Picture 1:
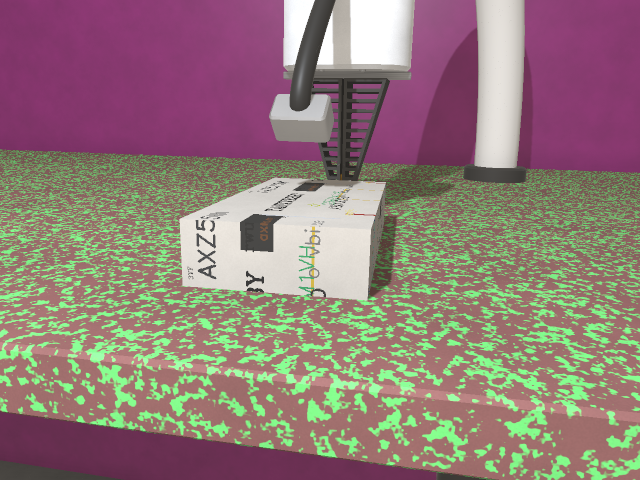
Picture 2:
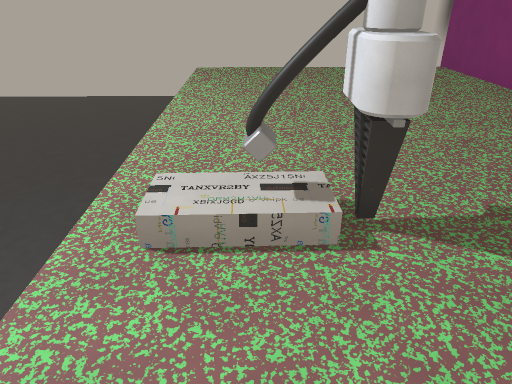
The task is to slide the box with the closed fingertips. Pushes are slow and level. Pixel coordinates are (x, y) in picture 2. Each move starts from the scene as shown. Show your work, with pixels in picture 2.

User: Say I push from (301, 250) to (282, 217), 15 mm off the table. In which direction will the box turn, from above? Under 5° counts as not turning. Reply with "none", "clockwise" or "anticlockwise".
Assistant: Center of mass: (240, 206)
Looking along the push, its line passes 37 mm right of the center of mass.
Pushing on the right turns it counterclockwise.
Answer: anticlockwise

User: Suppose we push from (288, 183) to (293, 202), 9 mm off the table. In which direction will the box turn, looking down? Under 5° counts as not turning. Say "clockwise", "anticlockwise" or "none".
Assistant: Center of mass: (240, 206)
Looking along the push, its line passes 57 mm left of the center of mass.
Pushing on the left turns it clockwise.
Answer: clockwise
